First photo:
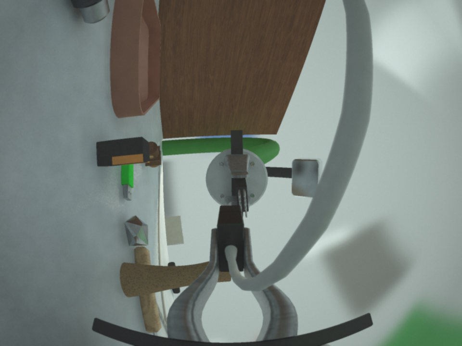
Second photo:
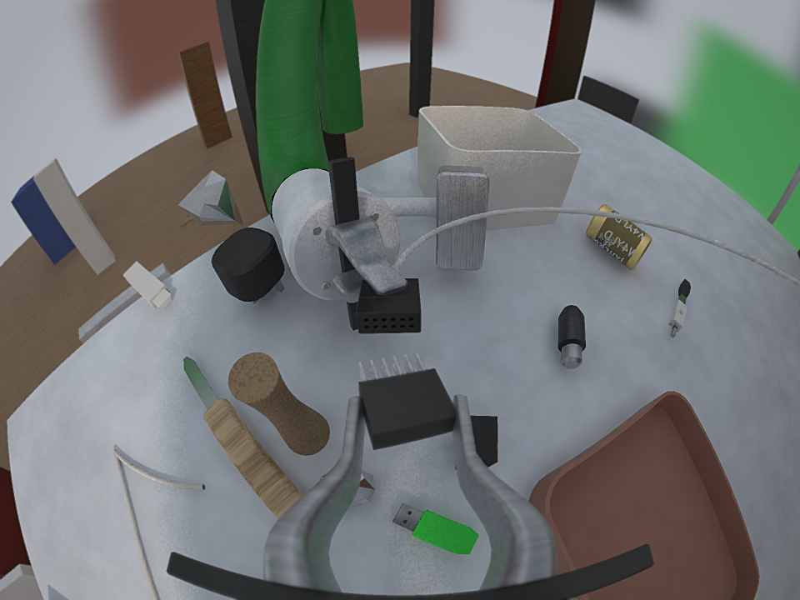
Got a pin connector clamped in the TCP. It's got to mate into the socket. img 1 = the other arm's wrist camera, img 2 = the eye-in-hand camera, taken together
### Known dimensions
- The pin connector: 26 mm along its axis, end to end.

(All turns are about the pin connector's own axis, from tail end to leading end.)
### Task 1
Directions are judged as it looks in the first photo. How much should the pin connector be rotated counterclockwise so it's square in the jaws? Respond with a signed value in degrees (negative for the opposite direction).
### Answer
-5
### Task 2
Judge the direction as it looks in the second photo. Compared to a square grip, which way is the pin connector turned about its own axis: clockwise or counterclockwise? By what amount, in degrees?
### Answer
clockwise, 5 deg
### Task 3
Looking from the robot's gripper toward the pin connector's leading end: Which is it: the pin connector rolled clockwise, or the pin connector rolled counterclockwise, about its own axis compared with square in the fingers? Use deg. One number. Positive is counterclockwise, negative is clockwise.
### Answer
-5
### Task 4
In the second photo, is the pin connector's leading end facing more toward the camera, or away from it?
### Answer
away
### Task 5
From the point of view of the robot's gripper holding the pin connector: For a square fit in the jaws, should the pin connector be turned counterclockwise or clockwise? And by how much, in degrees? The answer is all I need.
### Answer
counterclockwise, 5 deg
